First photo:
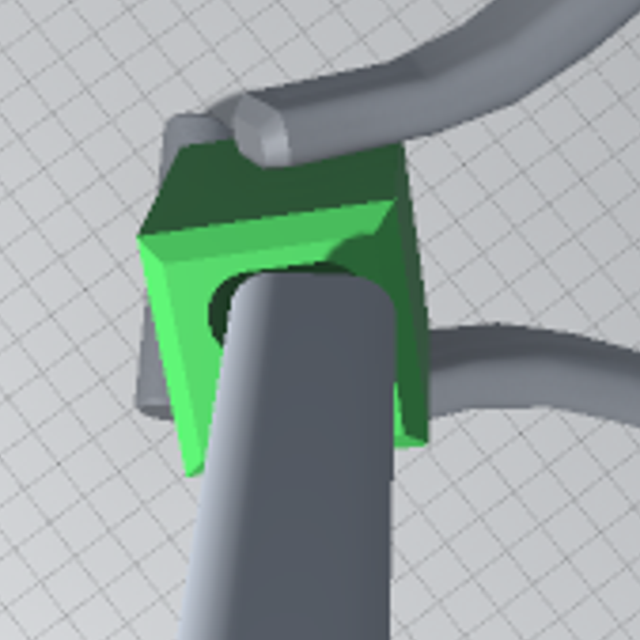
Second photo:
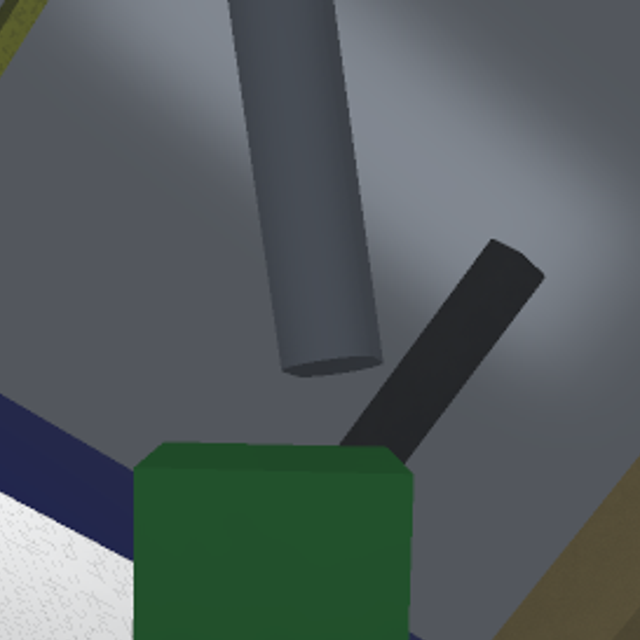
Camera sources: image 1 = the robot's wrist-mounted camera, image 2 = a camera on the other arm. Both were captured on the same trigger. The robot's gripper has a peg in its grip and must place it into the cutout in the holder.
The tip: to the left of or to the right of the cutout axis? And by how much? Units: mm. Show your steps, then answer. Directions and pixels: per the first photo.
Tip at (312, 316), cutout at (288, 312)
Gap along the axis ≈ 7.3 mm
Pushed straight in, it lands at (316, 292)
Its miss has a component of 24.5 px right
Scale that way ≈ 10.73 px/mm
Offset = 24.5 / 10.73 = 2.3 mm
Answer: 2.3 mm right

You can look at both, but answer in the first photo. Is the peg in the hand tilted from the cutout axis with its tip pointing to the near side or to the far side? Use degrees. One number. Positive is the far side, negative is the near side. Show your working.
If it were straight, the peg would be seen about 17° from end-on
It's seen about 27° from end-on
Its tail end leans 27 - 17 = 10° to the far side, so its tip points to the near side
Answer: -10

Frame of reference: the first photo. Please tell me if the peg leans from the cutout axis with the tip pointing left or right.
Left

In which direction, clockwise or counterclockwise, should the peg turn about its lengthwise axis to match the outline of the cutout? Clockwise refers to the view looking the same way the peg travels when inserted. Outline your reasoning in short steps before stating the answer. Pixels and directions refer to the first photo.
Across its tip, its midline runs from (230, 312) to (394, 320)
Matched to the cutout, that would run from (232, 326) to (394, 305)
So it's rolled about 11° clockwise
Answer: Counterclockwise

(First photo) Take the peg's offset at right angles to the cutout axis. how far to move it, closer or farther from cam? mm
farther, 2.3 mm

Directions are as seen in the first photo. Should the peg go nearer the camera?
No
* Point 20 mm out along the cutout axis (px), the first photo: (274, 382)
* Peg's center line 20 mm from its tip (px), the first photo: (302, 428)
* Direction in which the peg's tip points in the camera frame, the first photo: [0.01, -0.61, 0.79]
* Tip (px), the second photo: (333, 367)
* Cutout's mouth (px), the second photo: (316, 447)
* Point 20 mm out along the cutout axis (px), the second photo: (321, 230)
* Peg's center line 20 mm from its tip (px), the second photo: (302, 144)
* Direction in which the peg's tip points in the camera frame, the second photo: [0.14, 0.98, 0.11]
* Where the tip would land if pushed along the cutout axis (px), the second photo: (331, 447)

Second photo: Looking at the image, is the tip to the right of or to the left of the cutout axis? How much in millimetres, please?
1.5 mm right

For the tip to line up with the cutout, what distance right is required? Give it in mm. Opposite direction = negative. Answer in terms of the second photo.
-1.5

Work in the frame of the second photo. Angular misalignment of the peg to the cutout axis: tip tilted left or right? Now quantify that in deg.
10° right

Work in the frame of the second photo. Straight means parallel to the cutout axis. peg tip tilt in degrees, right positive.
10
